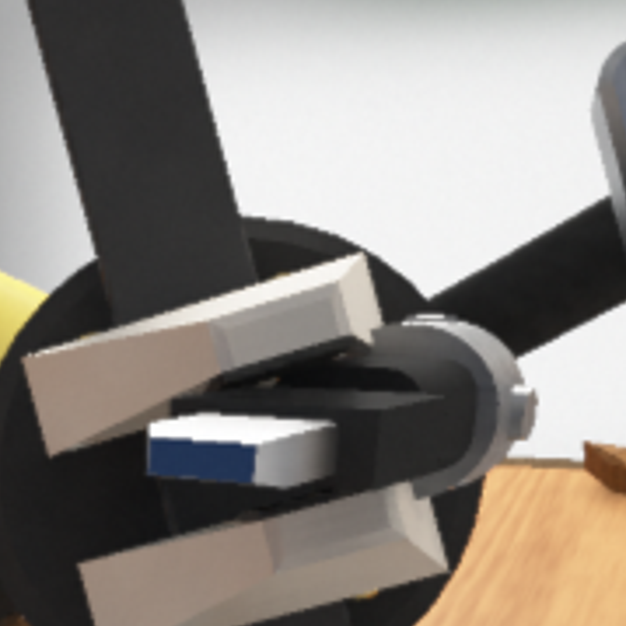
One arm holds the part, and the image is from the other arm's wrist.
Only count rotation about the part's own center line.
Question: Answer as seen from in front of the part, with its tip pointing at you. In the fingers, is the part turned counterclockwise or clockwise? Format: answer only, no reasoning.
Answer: clockwise
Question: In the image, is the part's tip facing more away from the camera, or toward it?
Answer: toward
